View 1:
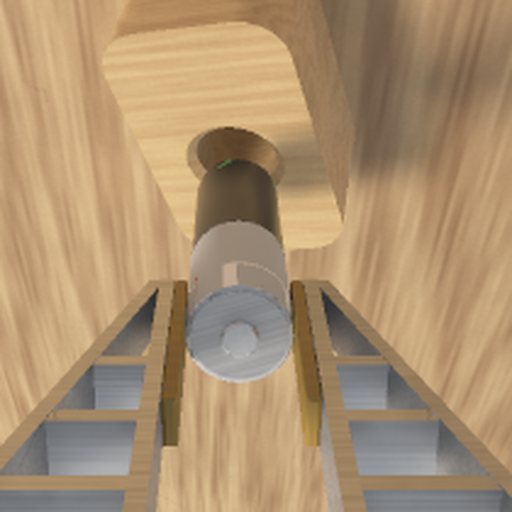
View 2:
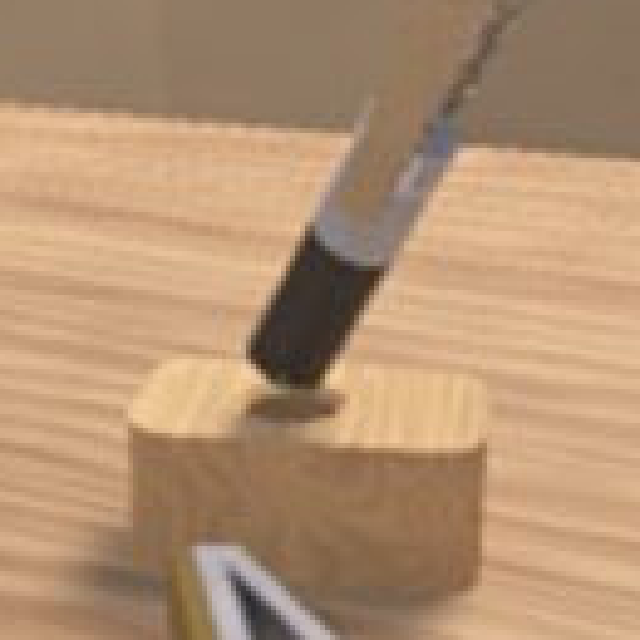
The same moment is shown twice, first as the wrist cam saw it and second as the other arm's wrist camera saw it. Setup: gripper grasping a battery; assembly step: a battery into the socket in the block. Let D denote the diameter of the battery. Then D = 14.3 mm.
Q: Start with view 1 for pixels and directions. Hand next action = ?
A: Swing the battery's rear end 5 degrees left and 29 degrees away from the camera, pivoting on its tip. Shift the battery 1.7 mm left. Then guide it straight in.
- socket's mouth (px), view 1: (235,162)
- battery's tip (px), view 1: (236,195)
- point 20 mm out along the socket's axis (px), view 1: (214,247)
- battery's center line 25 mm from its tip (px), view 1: (238,254)
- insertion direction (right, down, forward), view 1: [0.18, -0.73, 0.66]
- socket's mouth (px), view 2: (290,401)
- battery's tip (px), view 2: (285,361)
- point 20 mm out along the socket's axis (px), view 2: (291,287)
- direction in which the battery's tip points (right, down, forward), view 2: [-0.25, 0.69, 0.68]
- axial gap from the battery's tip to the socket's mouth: 7.6 mm
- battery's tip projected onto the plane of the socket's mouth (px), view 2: (285,404)
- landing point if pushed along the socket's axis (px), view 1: (244,165)
